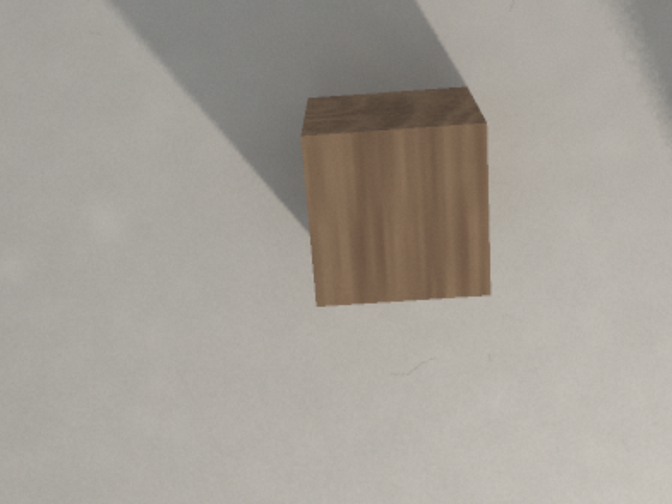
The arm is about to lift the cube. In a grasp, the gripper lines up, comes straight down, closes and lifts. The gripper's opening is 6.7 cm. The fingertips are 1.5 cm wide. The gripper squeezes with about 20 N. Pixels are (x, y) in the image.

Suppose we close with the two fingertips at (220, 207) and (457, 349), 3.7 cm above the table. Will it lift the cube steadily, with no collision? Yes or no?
No
